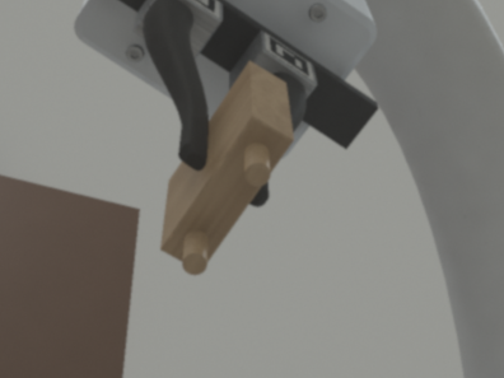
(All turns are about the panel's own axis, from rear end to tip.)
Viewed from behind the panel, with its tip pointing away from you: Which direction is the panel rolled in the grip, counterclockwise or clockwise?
clockwise
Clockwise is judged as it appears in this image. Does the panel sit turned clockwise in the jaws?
no
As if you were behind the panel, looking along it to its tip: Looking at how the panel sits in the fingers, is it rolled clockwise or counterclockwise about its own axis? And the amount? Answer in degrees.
2 deg clockwise
